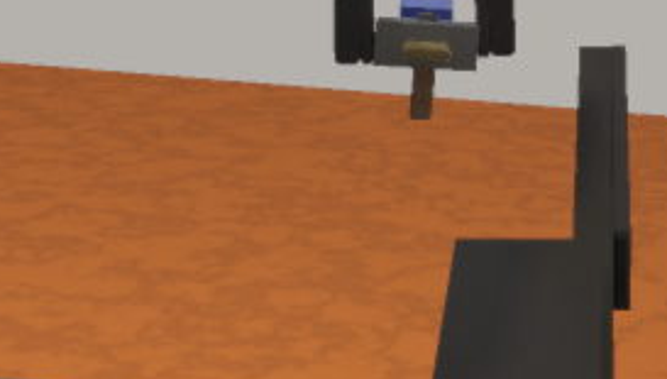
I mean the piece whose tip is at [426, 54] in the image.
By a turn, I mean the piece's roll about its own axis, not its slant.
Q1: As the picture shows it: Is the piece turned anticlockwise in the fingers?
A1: No
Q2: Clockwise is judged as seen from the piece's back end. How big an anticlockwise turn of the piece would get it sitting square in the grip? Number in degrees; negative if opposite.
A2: -6
